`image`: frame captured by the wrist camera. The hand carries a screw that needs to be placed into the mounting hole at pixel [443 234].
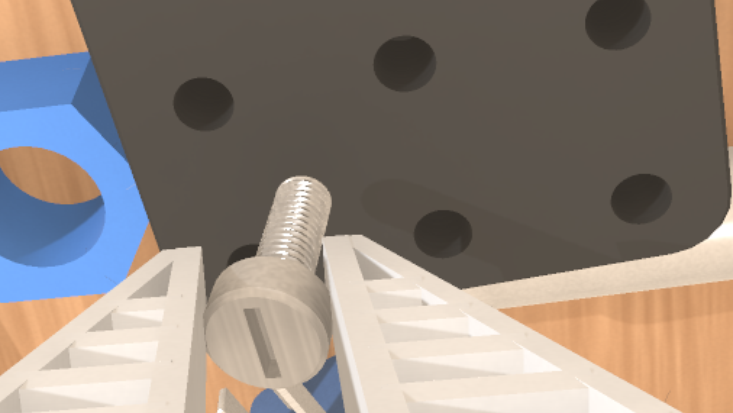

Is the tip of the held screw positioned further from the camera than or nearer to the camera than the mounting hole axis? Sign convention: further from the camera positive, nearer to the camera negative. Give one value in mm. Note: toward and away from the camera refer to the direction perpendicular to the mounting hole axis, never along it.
-11.6

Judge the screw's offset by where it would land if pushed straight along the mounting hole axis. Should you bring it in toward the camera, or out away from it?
Out away from it

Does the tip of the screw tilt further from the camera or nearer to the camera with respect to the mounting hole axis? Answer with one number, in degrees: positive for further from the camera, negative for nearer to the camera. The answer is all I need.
-1

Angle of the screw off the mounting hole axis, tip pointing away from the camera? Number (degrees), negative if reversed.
-1

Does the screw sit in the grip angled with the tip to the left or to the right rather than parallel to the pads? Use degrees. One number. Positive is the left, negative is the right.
-14

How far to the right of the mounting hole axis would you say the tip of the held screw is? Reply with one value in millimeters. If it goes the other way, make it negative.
-19.3

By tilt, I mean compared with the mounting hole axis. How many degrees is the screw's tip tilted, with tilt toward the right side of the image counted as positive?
8°
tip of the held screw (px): (304, 198)
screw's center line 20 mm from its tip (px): (278, 289)
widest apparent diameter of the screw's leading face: 56 px
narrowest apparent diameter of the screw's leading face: 45 px
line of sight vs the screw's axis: 35 degrees
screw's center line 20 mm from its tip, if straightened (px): (299, 287)
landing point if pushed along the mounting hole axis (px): (305, 171)
